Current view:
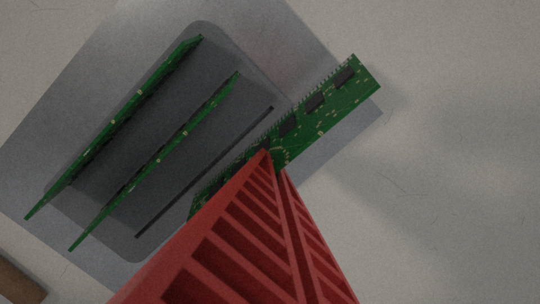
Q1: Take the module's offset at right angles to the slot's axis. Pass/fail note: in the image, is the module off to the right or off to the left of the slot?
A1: Off to the right

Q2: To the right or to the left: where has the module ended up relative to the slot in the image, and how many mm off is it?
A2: To the right, 24.3 mm

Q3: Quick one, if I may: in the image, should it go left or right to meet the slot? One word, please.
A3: left

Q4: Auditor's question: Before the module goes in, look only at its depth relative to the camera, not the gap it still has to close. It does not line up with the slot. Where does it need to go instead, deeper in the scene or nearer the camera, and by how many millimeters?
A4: Deeper in the scene, 32.1 mm

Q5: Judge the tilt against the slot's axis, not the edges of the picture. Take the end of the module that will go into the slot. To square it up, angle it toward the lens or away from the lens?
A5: Away from the lens

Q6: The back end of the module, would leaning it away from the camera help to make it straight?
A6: No

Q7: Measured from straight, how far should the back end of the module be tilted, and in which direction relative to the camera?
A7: 7.0°, toward the camera

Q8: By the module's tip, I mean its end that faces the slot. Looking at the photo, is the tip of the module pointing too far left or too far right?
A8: It's pointing too far left.

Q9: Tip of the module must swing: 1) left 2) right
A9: 2

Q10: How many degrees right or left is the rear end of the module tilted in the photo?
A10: 2.4° right.
